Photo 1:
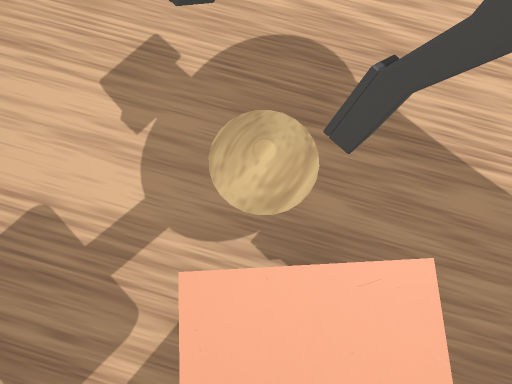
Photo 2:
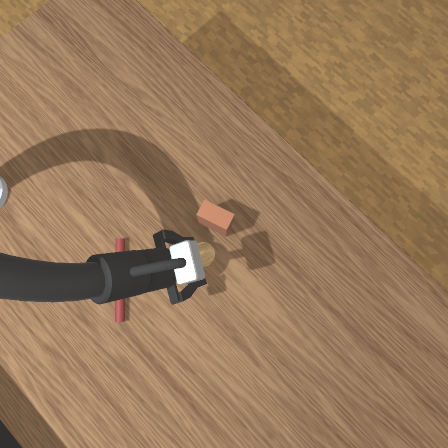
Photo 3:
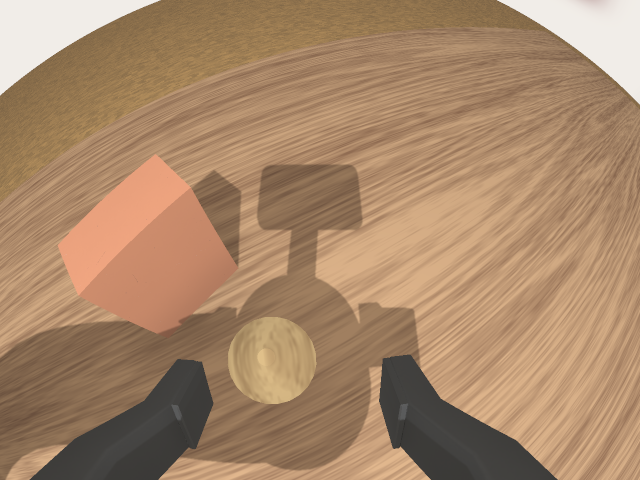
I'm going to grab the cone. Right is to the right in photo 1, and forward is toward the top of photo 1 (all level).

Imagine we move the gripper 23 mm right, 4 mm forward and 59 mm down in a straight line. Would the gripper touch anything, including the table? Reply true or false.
true
